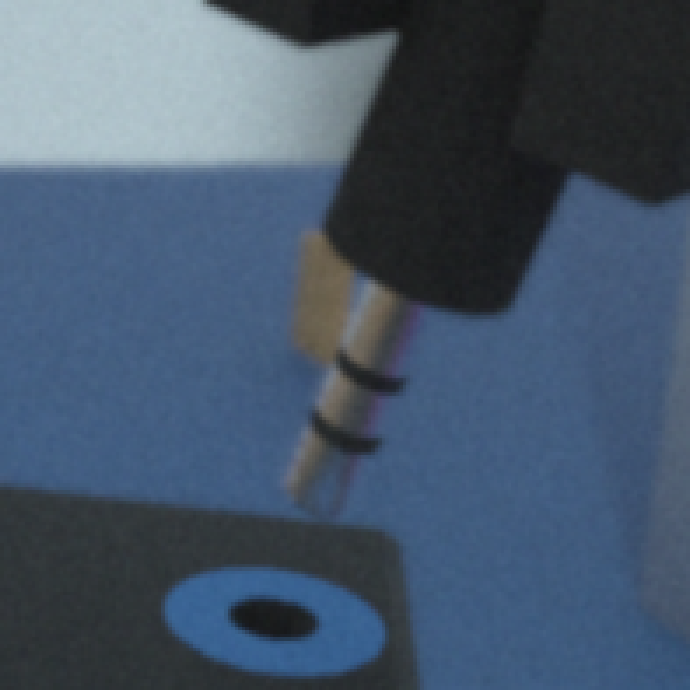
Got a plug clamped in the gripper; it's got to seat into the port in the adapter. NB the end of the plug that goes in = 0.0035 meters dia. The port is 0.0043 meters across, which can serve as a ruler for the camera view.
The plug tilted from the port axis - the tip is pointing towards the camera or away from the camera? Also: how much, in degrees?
9° away
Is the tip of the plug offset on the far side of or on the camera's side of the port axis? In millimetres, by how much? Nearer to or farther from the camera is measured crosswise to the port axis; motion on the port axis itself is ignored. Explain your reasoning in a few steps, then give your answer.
Tip at (314, 502), port at (273, 619)
Gap along the axis ≈ 3.5 mm
Pushed straight in, it lands at (310, 569)
Its miss has a component of 55.1 px away from the camera
Scale that way ≈ 9.4 px/mm
Offset = 55.1 / 9.4 = 5.9 mm
Final answer: 5.9 mm to the far side
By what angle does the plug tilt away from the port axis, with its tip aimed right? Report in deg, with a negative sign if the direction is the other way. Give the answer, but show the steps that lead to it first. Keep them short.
Tip at (314, 502)
20 mm back along its center line: (464, 149)
If it were straight, that would be at (341, 107)
The difference has a component of 122.8 px right
At about 21.96 px/mm, that's 122.8 / 21.96 = 5.6 mm
Its tail end leans asin(5.6 / 20) = 16° that way, so its tip points left
Final answer: -16
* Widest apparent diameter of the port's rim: 93 px
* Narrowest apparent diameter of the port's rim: 42 px
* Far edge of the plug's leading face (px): (316, 490)
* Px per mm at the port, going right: 21.9
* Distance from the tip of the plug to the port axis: 6.1 mm
